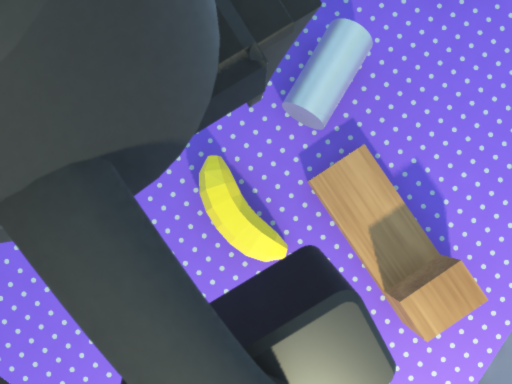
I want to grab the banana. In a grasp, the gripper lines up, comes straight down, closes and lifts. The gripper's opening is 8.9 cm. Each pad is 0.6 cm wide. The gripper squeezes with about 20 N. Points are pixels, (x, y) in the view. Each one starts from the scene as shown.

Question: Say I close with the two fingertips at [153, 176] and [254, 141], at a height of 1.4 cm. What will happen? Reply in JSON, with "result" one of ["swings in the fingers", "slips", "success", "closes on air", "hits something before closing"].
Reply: {"result": "closes on air"}

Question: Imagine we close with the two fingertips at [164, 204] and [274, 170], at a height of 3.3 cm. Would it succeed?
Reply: No

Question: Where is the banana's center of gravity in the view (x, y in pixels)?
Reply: [236, 213]

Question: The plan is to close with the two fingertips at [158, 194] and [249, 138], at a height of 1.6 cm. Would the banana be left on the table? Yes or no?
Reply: Yes

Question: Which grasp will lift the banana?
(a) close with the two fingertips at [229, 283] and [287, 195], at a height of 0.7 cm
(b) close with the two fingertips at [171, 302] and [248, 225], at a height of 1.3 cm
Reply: (a)

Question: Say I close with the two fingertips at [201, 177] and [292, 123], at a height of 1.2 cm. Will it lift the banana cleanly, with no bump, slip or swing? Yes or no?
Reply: No

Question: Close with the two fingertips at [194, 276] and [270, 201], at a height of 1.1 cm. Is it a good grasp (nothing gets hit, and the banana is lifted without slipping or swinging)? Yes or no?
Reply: Yes

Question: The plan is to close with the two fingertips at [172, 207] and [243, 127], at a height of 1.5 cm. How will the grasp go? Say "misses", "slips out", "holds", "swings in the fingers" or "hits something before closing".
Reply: slips out

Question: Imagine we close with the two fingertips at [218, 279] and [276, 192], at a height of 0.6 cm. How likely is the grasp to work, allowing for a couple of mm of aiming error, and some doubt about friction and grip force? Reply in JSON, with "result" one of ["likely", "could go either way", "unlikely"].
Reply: {"result": "likely"}
